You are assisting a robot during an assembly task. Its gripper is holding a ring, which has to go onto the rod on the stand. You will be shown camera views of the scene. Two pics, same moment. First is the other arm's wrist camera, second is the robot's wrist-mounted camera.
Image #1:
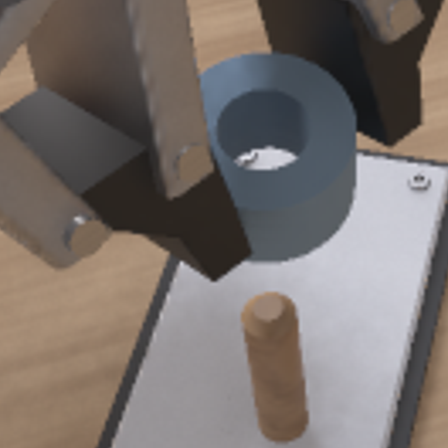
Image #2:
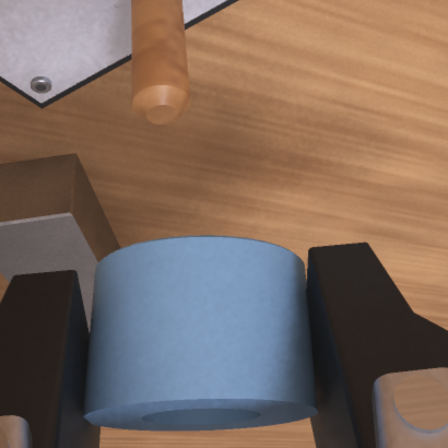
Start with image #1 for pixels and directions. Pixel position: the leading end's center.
[268, 186]

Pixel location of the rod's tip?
[268, 307]

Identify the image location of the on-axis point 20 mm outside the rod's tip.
[257, 227]

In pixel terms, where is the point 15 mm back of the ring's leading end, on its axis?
[263, 129]

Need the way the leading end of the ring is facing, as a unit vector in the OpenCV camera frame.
[-0.08, 0.52, 0.85]

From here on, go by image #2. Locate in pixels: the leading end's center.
[200, 270]

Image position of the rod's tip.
[161, 114]

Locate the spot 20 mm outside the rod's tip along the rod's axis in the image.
[167, 244]

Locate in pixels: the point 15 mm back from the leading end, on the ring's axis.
[201, 415]

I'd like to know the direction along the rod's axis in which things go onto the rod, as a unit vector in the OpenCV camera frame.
[-0.11, -0.73, 0.67]

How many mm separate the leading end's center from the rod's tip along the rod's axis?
24.6 mm

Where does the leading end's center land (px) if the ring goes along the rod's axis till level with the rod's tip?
[187, 106]

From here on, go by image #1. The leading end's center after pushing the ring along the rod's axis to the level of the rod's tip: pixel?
[280, 287]

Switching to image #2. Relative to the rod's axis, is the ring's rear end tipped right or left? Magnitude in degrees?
Left, 4°

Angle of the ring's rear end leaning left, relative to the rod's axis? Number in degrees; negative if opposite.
4

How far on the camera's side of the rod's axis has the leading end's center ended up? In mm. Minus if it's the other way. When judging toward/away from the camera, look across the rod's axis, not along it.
1.6

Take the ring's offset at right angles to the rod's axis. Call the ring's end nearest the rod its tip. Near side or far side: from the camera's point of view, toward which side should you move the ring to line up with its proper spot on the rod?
Far side

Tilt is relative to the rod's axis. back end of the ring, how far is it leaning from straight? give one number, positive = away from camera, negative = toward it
+8°

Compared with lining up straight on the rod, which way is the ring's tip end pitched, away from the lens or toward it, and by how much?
Toward the lens, 8°

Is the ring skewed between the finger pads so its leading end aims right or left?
Right

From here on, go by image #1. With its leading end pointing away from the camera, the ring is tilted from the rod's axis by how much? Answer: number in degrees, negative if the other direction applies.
9

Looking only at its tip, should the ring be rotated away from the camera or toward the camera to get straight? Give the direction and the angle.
Toward the camera, 9°
